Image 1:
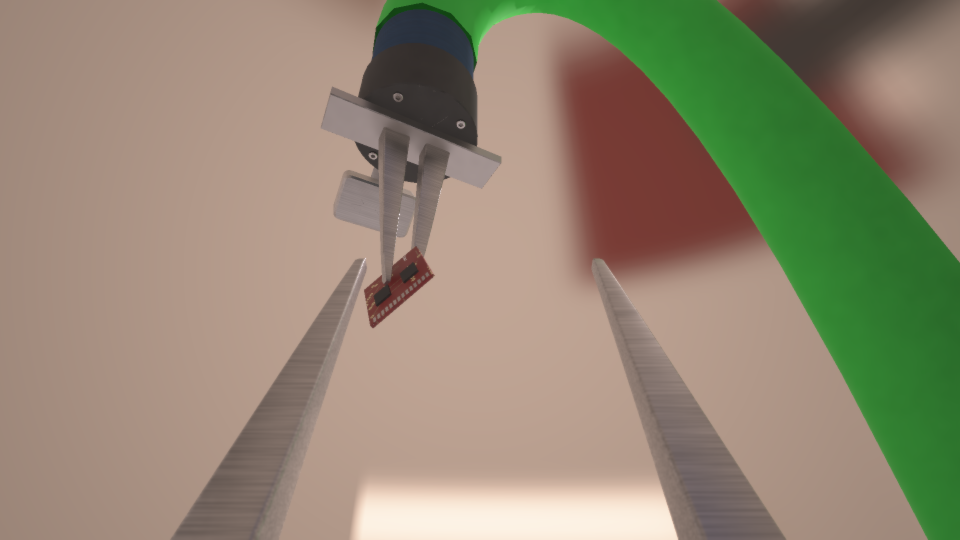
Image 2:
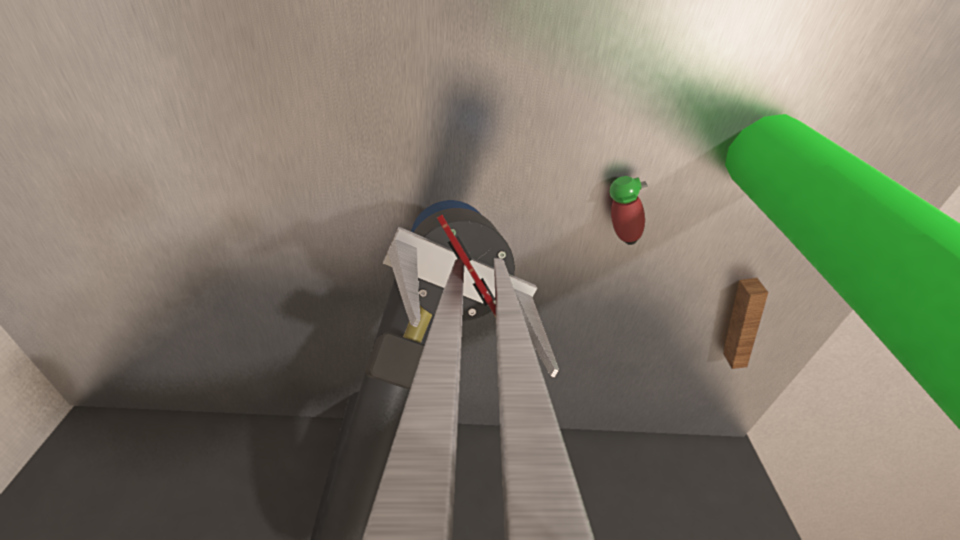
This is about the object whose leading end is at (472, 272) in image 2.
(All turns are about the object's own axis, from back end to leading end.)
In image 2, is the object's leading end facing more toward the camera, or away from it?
away
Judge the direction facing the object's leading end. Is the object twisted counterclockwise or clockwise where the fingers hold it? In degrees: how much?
31° clockwise
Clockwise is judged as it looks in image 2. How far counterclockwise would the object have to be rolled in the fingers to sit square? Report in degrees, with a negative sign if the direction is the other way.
-31
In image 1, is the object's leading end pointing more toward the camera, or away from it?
toward
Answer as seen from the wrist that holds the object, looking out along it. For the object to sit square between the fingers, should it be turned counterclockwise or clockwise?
clockwise
